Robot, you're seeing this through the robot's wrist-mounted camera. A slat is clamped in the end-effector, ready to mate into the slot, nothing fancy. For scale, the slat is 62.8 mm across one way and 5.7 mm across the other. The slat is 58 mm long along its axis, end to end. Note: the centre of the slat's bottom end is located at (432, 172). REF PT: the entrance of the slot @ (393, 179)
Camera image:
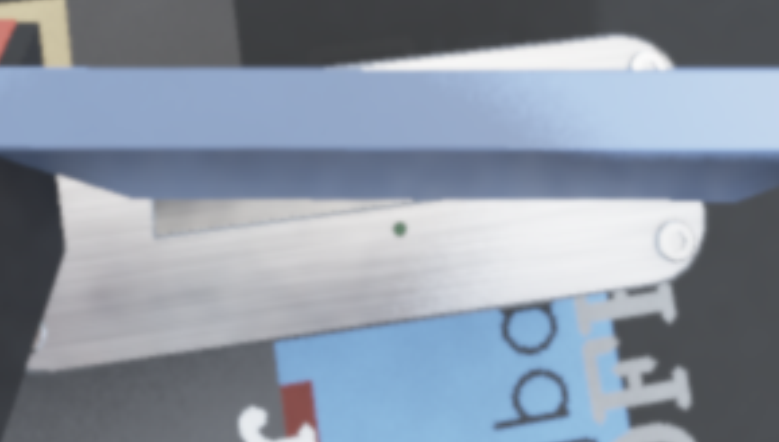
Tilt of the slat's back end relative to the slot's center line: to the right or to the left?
Left
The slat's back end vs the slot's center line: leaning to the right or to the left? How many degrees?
Left, 12°
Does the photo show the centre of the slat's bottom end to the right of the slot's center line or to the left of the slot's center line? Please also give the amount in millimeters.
Left, 4 mm
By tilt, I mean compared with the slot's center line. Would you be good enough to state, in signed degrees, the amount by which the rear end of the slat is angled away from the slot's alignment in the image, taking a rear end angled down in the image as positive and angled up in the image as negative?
-2°
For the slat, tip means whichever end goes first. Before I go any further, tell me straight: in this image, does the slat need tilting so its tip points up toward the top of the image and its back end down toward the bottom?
Yes
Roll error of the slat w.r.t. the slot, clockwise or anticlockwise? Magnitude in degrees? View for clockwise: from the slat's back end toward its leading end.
Clockwise, 8°
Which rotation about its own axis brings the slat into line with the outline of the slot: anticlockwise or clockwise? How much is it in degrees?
Anticlockwise, 8°
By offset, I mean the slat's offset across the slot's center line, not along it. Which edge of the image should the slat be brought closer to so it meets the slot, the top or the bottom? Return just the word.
top
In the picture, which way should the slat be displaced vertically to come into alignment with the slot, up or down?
Up
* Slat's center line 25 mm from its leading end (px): (428, 150)
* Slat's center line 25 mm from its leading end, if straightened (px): (486, 161)
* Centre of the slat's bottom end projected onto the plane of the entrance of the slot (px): (361, 186)
